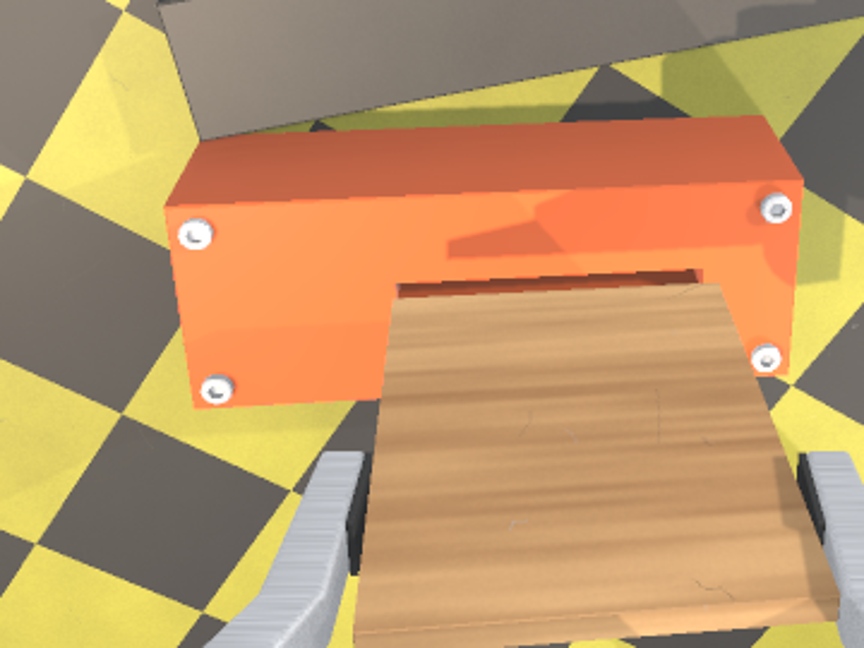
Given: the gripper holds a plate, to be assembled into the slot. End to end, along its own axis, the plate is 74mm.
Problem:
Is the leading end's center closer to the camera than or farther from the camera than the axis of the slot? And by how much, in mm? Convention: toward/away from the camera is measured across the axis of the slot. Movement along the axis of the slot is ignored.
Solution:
closer, 8.0 mm
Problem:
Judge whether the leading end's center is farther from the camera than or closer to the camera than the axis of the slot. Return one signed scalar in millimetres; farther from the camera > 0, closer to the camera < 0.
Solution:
-8.0
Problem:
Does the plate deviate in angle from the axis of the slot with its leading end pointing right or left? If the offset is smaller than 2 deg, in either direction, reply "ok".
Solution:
ok
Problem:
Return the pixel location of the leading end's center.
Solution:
(557, 299)
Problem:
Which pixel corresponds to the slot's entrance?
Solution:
(551, 289)
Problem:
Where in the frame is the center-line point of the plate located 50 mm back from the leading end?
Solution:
(583, 491)
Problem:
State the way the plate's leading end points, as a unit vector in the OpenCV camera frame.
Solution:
[-0.10, -0.35, 0.93]
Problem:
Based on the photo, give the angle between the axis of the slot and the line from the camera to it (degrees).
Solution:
32 deg
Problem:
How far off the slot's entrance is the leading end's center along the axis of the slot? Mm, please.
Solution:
16.7 mm
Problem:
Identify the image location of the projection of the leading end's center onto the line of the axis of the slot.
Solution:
(557, 337)
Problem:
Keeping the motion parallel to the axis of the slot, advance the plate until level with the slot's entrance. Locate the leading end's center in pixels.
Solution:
(551, 253)
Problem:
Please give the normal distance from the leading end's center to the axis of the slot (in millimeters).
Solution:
8.0 mm
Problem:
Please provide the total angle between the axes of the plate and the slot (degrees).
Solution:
0 deg
